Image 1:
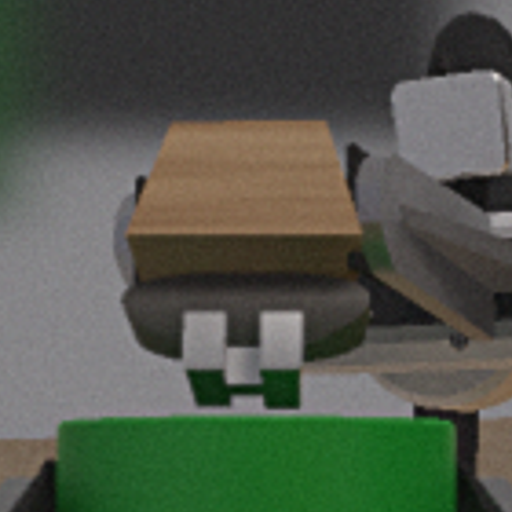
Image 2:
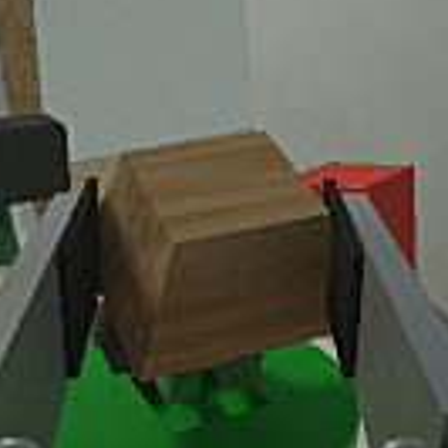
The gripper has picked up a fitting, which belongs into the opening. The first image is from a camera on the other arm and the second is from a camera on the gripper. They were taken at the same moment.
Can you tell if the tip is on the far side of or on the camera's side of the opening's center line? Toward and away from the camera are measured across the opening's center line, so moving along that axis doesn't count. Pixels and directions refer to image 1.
camera's side

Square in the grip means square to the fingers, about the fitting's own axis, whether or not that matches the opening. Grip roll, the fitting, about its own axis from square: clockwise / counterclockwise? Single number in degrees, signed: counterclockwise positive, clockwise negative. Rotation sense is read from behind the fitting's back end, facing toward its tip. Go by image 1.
+23

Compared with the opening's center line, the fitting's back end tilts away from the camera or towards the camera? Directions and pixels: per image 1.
away
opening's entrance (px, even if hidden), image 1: [246, 424]
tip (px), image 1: [245, 389]
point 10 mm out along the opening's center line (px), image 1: [246, 364]
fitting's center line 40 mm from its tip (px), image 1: [251, 186]
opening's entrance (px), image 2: [197, 390]
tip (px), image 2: [193, 362]
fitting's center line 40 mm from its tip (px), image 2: [220, 208]
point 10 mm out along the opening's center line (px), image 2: [197, 348]
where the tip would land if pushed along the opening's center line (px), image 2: [193, 384]
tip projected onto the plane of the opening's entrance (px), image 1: [245, 423]

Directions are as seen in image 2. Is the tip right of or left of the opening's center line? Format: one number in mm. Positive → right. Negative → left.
-1

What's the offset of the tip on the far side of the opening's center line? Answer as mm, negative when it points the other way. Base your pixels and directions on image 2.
+2

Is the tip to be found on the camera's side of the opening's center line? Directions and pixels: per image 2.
no
